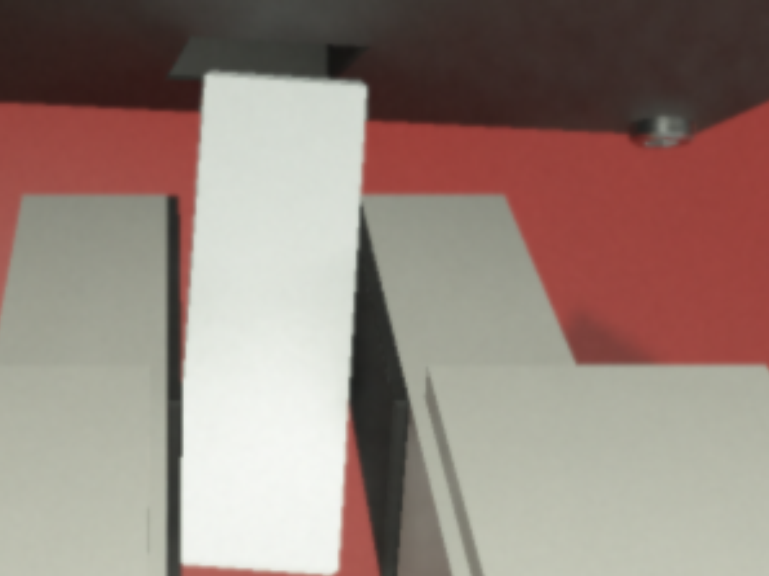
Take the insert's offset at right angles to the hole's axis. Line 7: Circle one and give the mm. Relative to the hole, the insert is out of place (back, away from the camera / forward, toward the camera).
Back, away from the camera, 2.7 mm
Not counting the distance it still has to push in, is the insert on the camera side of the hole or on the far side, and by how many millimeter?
On the far side, 2.7 mm.
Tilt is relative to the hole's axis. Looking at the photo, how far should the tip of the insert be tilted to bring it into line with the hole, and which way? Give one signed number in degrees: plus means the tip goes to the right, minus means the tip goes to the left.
-3.0°
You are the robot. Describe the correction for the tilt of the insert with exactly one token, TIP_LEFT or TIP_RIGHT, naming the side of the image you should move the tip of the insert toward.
TIP_LEFT
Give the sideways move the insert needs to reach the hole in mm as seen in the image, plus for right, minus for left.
-1.5 mm
